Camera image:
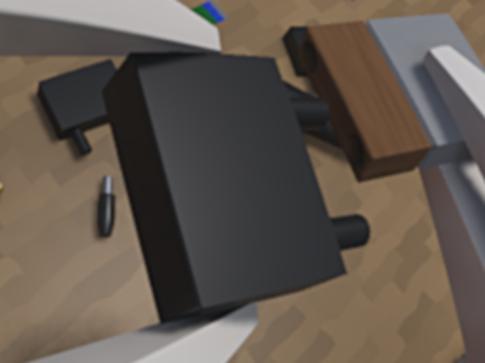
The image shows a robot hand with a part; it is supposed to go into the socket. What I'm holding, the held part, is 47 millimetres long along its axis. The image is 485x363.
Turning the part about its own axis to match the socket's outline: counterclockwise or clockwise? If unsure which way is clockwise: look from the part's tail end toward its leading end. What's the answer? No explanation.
counterclockwise
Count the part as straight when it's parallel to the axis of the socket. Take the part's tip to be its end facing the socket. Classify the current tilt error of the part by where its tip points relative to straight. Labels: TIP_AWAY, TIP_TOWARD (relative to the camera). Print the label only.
TIP_AWAY
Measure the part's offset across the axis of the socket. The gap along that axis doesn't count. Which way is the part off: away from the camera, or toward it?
toward
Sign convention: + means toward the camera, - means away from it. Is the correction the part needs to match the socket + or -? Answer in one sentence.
The correction is -.
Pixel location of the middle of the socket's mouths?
(331, 101)
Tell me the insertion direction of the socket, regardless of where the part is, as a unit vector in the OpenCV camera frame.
[0.96, -0.21, 0.17]
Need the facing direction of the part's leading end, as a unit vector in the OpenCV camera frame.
[0.85, -0.10, 0.52]
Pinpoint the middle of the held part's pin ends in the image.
(339, 170)
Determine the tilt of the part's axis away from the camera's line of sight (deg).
43
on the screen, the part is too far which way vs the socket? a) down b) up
a
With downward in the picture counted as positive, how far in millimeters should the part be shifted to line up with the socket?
-14.9 mm
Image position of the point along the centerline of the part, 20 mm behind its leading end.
(267, 175)
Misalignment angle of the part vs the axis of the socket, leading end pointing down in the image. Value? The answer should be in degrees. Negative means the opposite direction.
6
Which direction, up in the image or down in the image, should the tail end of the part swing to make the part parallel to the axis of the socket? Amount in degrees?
6° down
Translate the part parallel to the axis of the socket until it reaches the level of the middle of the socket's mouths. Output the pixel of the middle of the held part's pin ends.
(360, 165)
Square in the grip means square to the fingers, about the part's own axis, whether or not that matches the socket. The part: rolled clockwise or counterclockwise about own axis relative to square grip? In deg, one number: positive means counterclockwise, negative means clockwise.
18
